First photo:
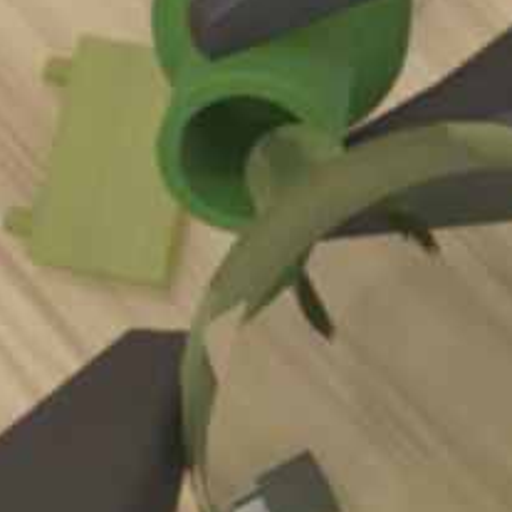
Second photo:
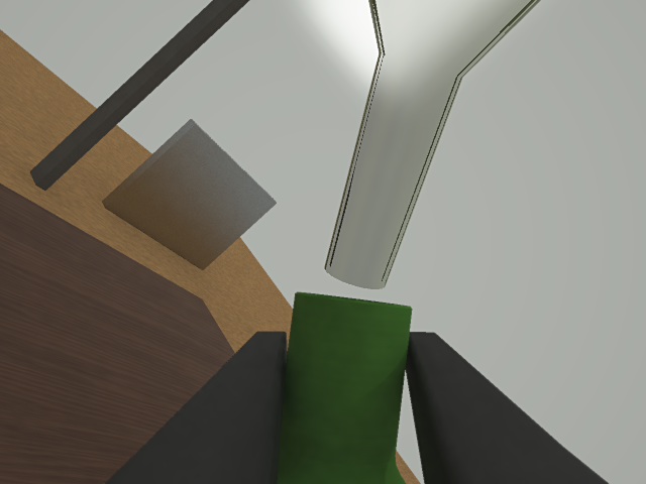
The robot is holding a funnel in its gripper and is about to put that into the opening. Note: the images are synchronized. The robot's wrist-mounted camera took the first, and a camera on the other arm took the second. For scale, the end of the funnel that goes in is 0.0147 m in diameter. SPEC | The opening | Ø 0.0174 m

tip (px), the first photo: [294, 171]
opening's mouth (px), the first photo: [247, 158]
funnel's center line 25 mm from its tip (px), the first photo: [339, 234]
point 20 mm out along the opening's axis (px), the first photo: [225, 242]
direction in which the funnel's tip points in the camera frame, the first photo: [-0.25, -0.25, 0.94]
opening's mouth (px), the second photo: [353, 299]
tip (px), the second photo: [354, 276]
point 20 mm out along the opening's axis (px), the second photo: [365, 197]
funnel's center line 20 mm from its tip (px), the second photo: [387, 172]
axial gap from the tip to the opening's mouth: 0.43 cm
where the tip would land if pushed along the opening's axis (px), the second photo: [352, 299]
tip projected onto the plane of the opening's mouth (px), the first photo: [297, 154]
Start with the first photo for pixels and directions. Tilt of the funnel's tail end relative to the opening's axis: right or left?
right
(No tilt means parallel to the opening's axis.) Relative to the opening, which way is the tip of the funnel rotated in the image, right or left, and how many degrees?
Left, 13 degrees
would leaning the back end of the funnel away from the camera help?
yes
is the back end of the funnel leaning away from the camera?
no
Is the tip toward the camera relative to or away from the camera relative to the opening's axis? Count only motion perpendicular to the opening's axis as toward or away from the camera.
toward
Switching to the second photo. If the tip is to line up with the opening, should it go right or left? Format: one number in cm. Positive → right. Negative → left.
0.03
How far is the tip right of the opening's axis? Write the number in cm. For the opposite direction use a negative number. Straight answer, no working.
-0.03
